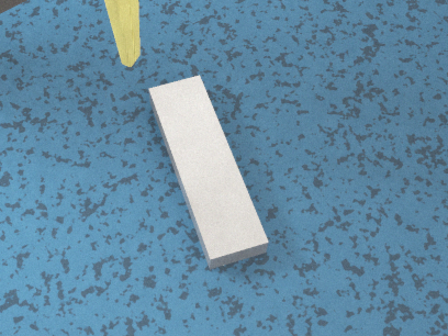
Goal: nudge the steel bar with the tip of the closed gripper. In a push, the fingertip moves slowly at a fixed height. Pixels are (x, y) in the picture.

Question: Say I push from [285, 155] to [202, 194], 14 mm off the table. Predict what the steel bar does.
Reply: It slides, and turns clockwise by about 25° (seen from above).
